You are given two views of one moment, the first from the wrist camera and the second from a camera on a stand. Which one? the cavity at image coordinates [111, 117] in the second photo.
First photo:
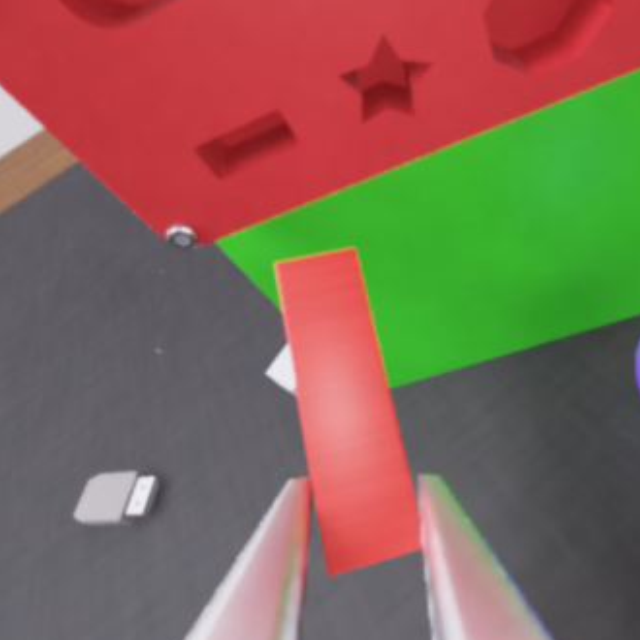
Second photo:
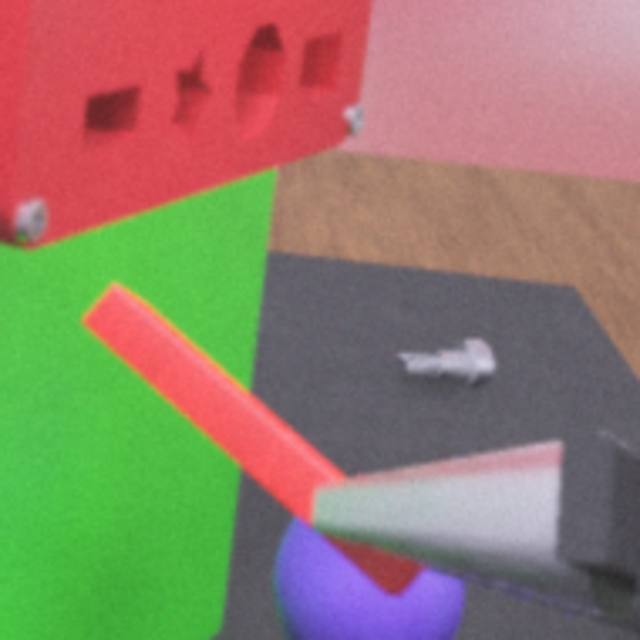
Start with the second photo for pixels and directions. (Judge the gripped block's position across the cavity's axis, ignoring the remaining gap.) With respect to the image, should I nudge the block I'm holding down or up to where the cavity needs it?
up
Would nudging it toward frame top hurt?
No
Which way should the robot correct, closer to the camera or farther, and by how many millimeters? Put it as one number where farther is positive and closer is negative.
-6.4 mm
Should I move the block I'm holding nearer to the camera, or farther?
I should move it nearer.
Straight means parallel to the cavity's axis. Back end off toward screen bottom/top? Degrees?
Toward screen bottom, 27°
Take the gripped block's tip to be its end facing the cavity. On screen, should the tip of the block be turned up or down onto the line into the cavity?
down
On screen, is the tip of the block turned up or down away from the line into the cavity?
up
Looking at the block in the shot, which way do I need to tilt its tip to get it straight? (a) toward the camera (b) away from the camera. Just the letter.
b
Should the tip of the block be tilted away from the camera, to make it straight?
Yes
